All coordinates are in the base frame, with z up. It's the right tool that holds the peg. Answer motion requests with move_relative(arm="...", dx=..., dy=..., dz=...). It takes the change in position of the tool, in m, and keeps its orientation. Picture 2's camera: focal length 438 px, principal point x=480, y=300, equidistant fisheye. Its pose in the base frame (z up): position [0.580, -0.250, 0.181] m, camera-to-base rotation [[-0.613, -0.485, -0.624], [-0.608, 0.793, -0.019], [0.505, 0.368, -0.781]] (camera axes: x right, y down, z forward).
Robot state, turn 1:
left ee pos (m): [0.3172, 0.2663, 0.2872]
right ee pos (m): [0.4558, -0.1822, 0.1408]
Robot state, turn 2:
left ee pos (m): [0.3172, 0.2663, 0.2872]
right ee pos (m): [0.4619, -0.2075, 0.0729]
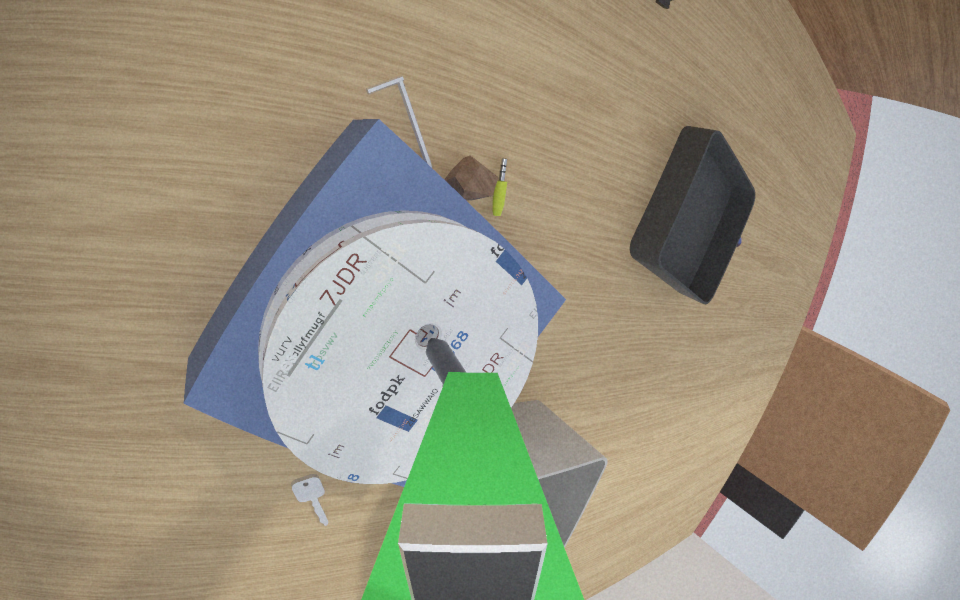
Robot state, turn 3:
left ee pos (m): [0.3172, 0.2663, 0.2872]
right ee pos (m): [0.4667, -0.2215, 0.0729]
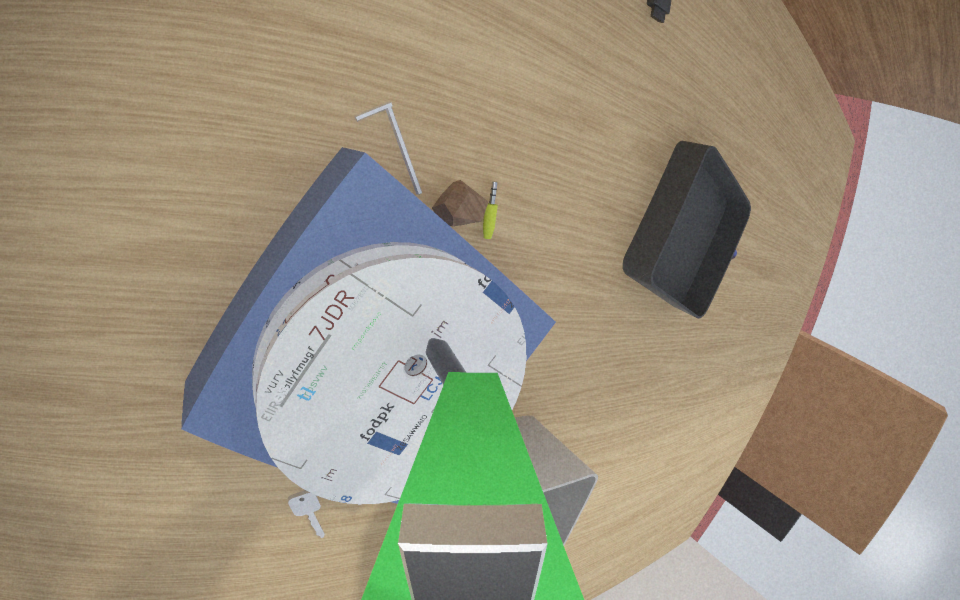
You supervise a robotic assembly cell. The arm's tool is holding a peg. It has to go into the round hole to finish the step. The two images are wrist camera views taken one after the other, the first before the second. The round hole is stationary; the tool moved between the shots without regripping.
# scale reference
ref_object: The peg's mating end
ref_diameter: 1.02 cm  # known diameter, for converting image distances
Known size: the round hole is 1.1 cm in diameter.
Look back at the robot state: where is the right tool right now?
[0.4667, -0.2215, 0.0729]
